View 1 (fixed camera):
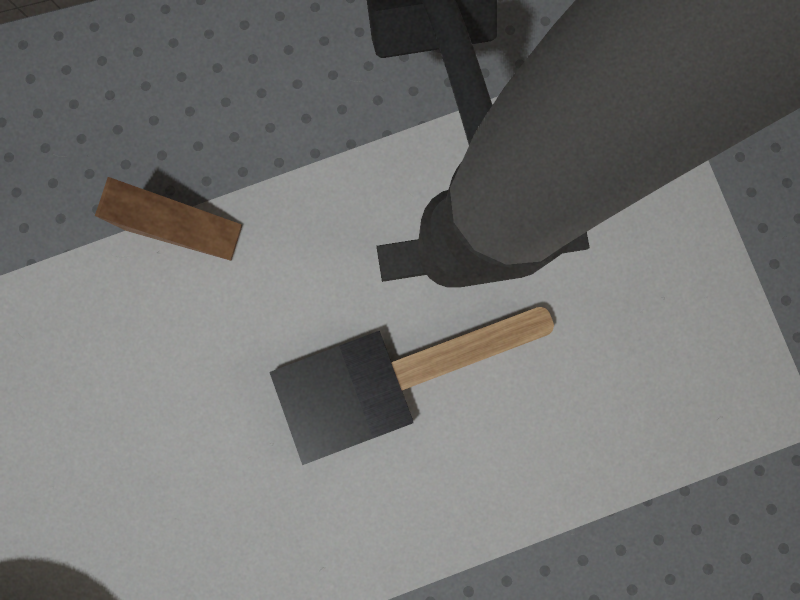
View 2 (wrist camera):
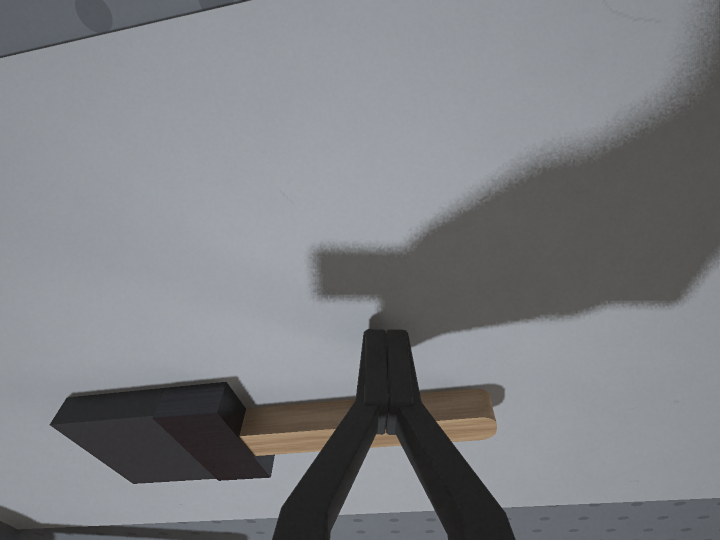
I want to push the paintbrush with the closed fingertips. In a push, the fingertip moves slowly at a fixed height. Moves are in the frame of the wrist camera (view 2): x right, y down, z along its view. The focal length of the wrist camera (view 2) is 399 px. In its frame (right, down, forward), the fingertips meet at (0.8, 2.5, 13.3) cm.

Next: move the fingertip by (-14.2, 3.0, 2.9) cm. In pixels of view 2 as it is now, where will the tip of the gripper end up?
(32, 405)

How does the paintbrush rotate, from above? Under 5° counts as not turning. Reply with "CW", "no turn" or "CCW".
no turn
